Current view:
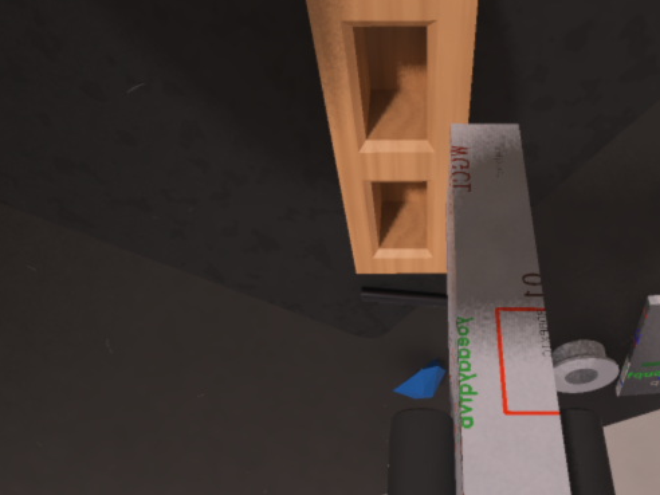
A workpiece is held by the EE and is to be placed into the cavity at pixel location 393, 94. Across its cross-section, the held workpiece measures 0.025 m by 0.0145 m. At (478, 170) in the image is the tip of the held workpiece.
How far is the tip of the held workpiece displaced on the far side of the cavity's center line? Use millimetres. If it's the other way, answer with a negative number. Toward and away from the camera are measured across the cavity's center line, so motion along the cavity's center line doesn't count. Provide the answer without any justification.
+11
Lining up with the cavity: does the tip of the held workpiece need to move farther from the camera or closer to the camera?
closer
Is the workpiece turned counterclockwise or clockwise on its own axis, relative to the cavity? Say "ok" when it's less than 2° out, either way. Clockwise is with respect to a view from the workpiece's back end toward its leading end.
ok
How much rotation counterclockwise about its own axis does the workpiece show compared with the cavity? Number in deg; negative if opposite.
0
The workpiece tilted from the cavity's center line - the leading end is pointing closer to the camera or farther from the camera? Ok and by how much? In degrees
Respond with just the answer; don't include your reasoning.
0°
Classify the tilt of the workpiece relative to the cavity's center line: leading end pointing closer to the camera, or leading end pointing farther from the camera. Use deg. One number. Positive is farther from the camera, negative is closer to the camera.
0
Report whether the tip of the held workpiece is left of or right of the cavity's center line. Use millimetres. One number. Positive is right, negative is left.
+19
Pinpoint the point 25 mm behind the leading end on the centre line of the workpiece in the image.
(484, 250)
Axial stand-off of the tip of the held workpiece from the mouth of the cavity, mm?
13 mm
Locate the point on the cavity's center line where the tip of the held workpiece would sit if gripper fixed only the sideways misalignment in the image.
(391, 129)
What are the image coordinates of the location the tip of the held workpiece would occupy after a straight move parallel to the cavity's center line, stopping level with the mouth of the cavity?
(475, 136)
